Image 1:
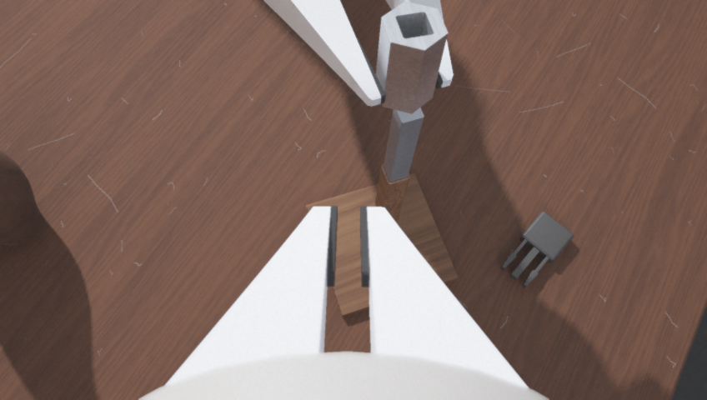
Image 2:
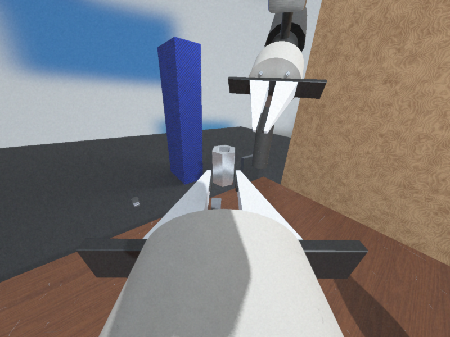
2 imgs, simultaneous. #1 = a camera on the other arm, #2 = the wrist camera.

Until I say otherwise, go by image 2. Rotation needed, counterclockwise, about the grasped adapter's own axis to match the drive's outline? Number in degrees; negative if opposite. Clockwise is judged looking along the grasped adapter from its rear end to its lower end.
5
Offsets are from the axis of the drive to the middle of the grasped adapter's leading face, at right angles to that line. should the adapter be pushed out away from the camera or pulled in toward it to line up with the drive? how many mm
pulled in toward the camera, 3.5 mm
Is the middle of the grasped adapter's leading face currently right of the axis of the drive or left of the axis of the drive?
Right
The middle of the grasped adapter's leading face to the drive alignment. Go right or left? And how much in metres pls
Left, 0.0063 m
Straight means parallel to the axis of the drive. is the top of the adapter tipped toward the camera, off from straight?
yes
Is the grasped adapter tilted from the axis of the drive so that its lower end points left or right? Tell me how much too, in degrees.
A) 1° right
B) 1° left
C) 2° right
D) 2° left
C
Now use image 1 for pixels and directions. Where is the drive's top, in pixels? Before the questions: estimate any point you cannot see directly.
[409, 110]
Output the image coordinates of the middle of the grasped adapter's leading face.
[403, 91]
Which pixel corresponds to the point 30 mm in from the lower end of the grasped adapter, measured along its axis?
[413, 29]
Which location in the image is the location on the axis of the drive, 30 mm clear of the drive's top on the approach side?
[419, 63]
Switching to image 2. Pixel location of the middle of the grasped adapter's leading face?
[223, 180]
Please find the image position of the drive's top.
[216, 200]
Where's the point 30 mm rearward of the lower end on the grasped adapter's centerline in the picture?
[223, 151]
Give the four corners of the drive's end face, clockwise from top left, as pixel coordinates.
[211, 197], [221, 198], [220, 204], [210, 203]
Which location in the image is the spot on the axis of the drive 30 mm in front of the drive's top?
[217, 173]
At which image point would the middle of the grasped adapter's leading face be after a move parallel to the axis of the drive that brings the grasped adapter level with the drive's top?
[222, 199]
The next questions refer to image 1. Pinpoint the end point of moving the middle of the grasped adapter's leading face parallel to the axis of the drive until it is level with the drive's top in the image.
[397, 122]
